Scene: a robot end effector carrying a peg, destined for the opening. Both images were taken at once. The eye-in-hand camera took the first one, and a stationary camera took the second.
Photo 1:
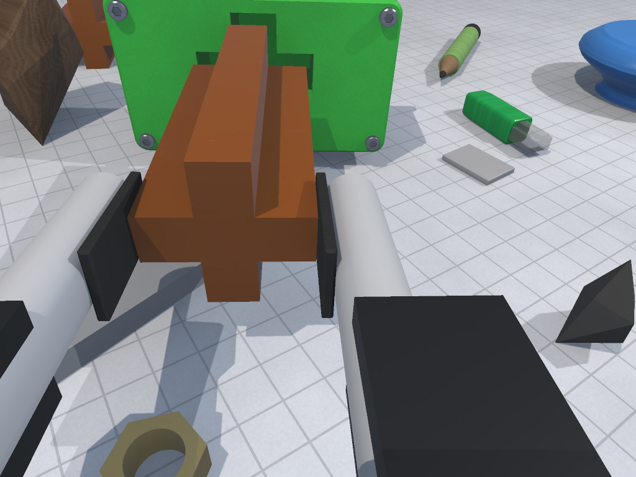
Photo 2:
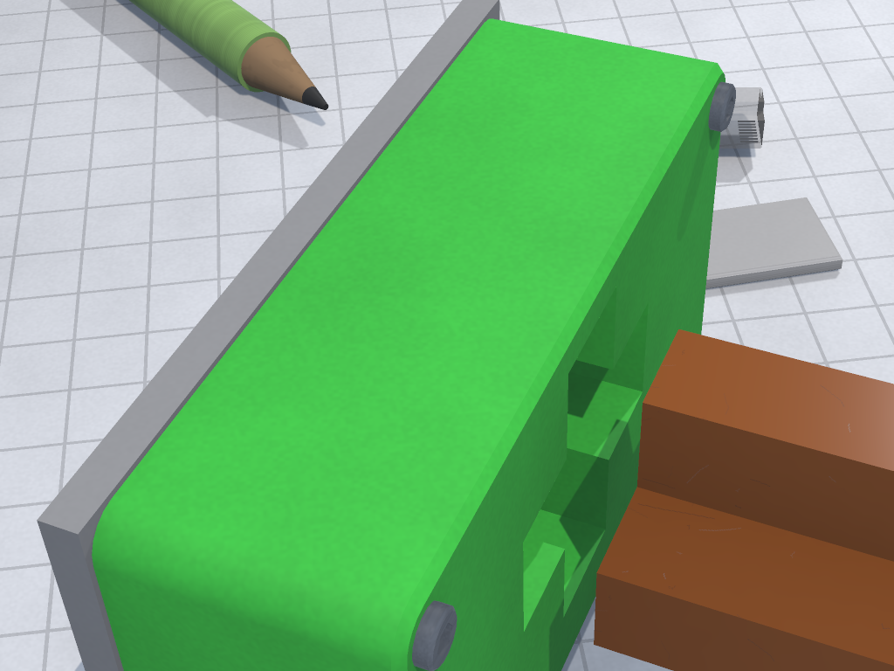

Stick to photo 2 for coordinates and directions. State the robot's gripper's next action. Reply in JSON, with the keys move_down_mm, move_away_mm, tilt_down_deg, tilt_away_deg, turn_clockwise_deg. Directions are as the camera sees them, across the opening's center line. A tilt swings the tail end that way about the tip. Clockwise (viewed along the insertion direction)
{"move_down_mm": -1.0, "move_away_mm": 1.0, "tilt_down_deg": 0, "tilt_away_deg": 0, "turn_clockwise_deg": 0}
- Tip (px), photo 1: [251, 83]
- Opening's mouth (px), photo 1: [256, 74]
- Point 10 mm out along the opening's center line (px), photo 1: [254, 84]
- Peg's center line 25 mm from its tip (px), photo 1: [246, 112]
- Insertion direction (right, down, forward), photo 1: [-0.05, -0.65, 0.76]
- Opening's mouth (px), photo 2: [588, 459]
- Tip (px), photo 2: [652, 486]
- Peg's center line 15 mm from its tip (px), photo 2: [771, 520]
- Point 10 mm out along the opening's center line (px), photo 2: [665, 481]
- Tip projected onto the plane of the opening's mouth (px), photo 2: [585, 466]
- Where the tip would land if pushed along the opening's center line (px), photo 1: [252, 74]
